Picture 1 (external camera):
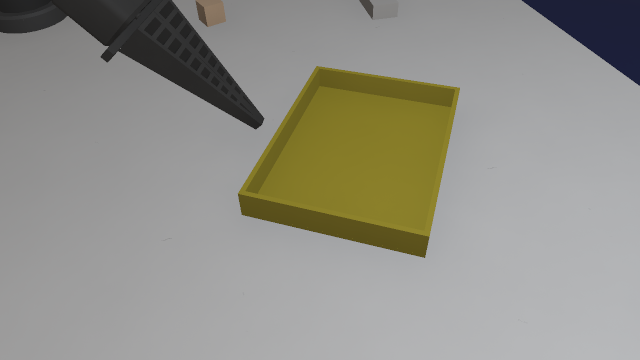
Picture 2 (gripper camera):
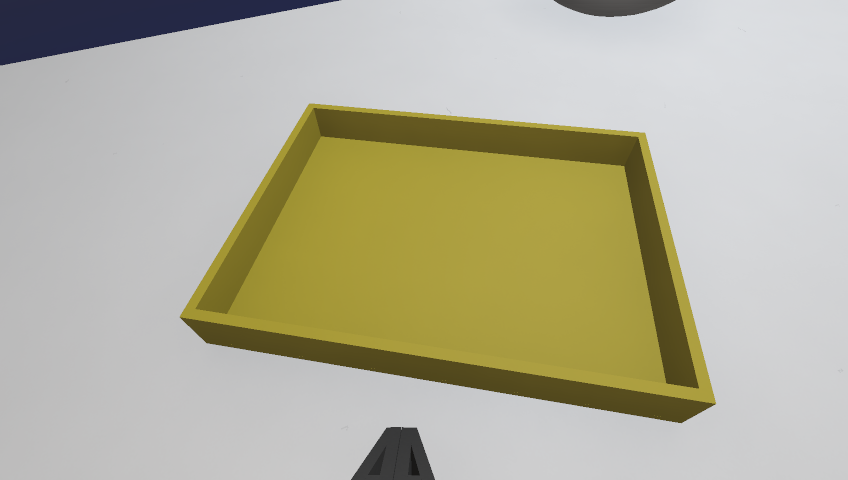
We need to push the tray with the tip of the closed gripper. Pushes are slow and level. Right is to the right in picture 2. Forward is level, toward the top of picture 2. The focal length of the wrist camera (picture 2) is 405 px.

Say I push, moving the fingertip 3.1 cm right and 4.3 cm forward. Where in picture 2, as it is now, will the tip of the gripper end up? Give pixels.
[485, 317]

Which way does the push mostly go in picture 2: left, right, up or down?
up

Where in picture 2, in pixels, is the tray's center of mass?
[451, 233]

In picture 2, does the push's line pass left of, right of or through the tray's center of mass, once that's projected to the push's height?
Right of it

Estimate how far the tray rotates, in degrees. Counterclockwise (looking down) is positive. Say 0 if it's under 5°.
11

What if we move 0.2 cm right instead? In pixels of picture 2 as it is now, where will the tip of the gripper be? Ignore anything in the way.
[408, 439]

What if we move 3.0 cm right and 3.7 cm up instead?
[511, 404]
